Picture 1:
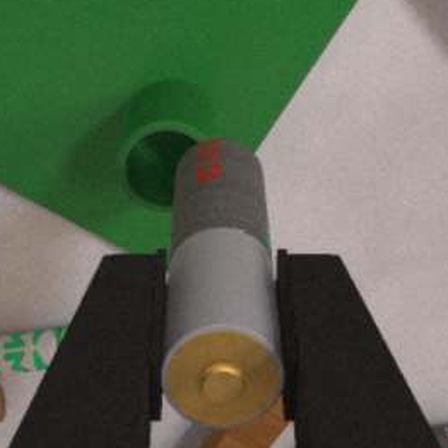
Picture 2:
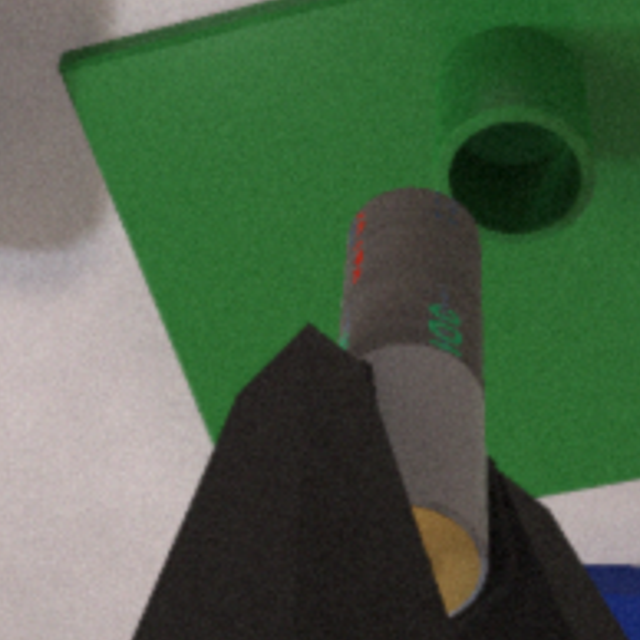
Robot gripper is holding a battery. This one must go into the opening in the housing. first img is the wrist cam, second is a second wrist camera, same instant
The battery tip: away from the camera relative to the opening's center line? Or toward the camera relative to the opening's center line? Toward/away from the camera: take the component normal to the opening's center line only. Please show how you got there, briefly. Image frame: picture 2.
Picture 2: leading end at (414, 241), opening at (514, 178)
Picture 1: leading end at (219, 177), opening at (167, 169)
Let g be the gap along the axis, d the offset away from picture 2's camera, and s the offset to the right in picture 2
s ≈ -11.1 mm
In picture 2 it looks 6.4 mm out along the axis: 0.52 g + 0.85 d + 0.04 s = 6.4
In picture 1 it looks 0.6 mm out along the axis: 0.45 g - 0.58 d + 0.68 s = 0.6
Solving: g = 15.9 mm, d = -1.7 mm
So: toward

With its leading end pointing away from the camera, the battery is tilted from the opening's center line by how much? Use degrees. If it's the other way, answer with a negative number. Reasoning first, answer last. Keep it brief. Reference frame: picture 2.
If it were straight, the battery would be seen about 33° from end-on
It's seen about 33° from end-on
Its tail end leans 33 - 33 = 0°
So: 0

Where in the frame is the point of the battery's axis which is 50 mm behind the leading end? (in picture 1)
(222, 380)

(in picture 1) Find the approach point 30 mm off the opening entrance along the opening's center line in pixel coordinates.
(159, 258)

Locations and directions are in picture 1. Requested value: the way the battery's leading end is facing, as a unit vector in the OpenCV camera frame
[0.00, -0.28, 0.96]

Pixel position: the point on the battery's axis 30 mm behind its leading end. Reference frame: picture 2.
(408, 416)

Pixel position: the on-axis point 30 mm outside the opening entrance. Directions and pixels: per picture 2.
(522, 333)

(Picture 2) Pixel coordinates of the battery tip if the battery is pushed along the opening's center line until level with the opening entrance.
(417, 165)

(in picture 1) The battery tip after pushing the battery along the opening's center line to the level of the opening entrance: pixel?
(218, 136)

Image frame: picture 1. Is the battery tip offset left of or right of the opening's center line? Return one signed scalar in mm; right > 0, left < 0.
+8.9

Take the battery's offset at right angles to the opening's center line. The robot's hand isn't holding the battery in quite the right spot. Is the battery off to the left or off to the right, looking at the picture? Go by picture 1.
It's off to the right.
